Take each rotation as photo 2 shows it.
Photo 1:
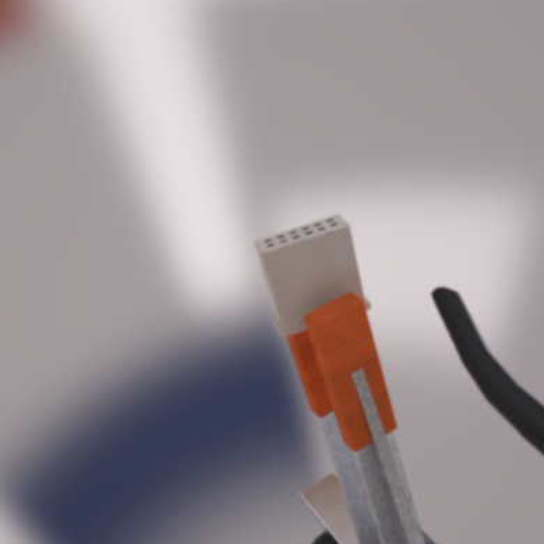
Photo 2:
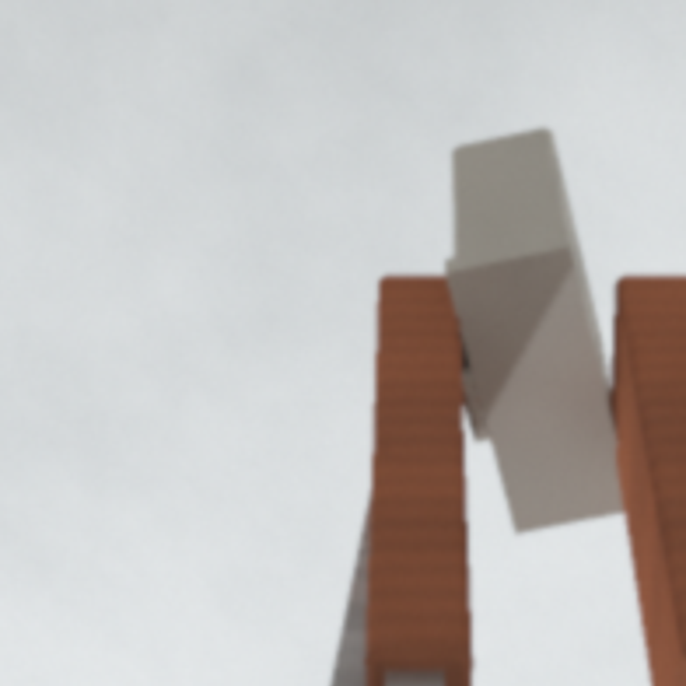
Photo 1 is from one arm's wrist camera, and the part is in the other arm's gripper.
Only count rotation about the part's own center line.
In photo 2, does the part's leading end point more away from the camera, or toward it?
Away
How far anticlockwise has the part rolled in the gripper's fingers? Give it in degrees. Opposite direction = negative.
+14
